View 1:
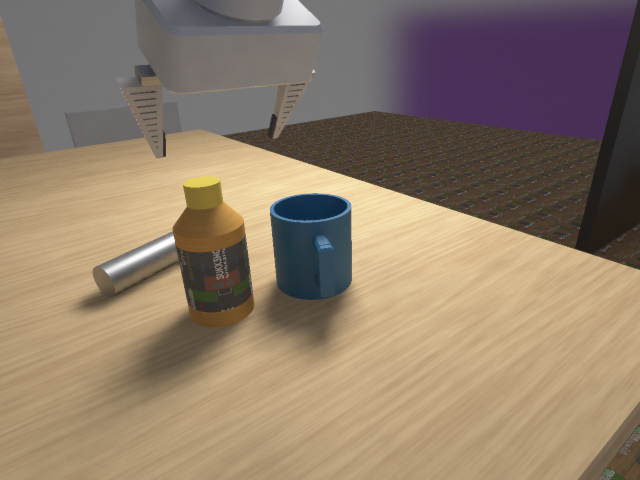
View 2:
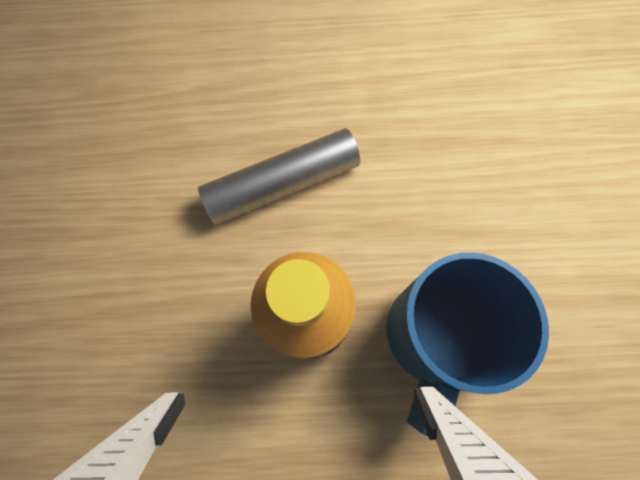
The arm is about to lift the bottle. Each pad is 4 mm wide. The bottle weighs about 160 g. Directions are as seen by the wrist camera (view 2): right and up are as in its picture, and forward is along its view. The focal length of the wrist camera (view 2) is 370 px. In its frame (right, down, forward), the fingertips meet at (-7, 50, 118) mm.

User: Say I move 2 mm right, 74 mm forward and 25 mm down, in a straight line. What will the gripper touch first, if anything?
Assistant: Nothing

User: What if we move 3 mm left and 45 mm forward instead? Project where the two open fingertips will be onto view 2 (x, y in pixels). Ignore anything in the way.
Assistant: (214, 355) and (380, 351)

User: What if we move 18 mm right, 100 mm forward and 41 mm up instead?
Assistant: (277, 256) and (401, 253)

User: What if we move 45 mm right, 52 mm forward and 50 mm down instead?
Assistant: (322, 458) and (482, 455)

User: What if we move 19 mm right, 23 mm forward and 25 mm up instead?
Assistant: (255, 306) and (447, 301)

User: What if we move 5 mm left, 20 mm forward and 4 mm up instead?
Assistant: (191, 365) and (387, 360)

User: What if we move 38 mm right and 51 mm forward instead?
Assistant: (307, 351) and (468, 347)

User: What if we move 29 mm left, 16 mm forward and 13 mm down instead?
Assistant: (121, 413) and (321, 409)
